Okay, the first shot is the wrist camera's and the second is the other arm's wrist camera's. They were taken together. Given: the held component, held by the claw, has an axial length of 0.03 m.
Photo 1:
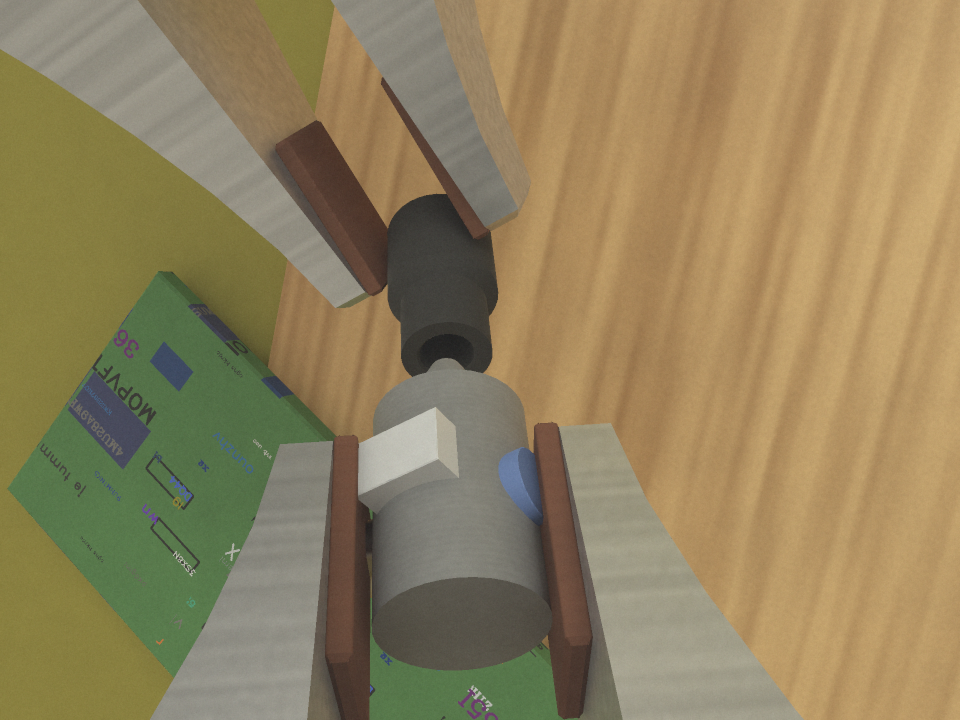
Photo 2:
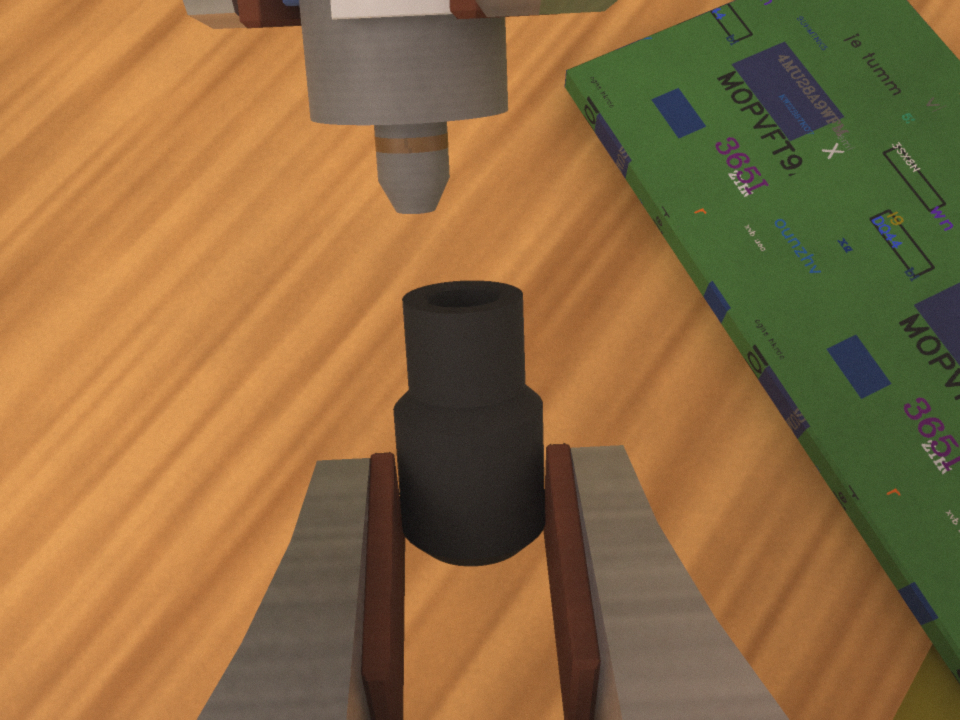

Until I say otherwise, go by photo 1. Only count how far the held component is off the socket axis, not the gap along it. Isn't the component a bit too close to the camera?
Yes
